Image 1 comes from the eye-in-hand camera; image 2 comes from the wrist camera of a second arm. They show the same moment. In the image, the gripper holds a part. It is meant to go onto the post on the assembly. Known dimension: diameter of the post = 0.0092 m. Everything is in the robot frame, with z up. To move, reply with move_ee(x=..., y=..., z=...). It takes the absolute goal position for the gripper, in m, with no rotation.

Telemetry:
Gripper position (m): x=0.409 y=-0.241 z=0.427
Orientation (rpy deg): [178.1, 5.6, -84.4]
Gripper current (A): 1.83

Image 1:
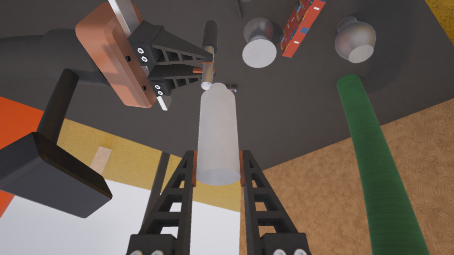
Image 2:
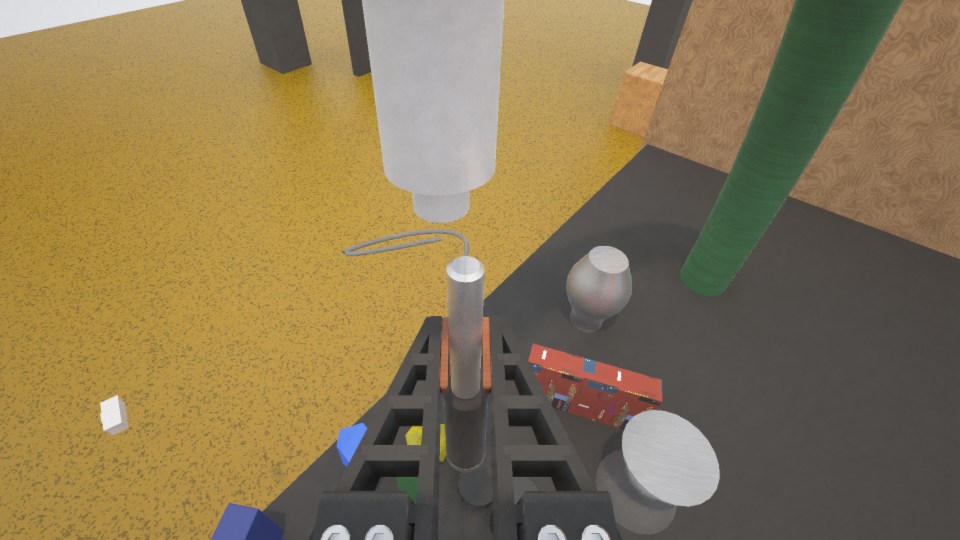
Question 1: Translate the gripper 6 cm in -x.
move_ee(x=0.349, y=-0.241, z=0.427)
